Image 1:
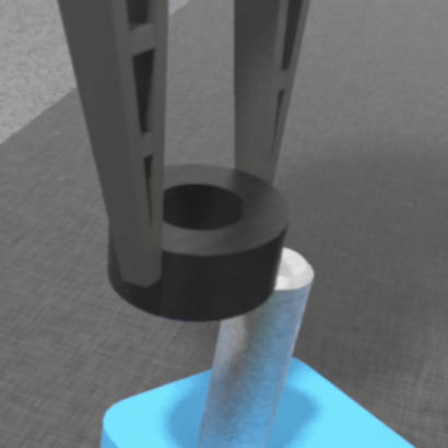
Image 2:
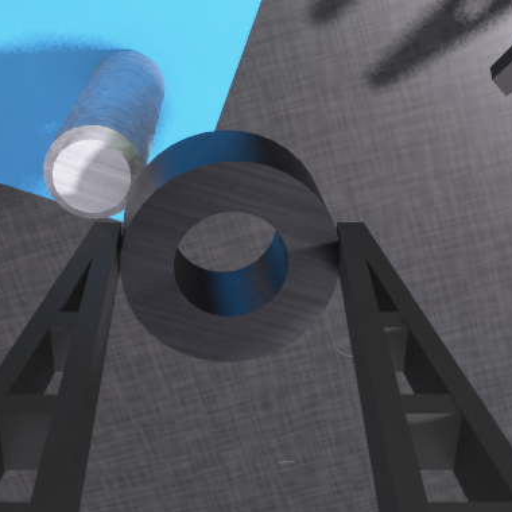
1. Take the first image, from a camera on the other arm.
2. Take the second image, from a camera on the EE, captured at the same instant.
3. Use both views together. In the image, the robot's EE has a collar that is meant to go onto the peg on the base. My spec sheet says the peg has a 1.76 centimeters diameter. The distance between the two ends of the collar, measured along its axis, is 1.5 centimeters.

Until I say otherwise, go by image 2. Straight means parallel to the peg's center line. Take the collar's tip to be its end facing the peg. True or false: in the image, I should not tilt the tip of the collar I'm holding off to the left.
True

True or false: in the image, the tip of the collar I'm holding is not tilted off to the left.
False

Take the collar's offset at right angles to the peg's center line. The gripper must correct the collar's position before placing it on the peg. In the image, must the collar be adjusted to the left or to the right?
To the left

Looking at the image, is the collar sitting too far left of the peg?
No

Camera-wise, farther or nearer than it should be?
Farther

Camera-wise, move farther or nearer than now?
Nearer
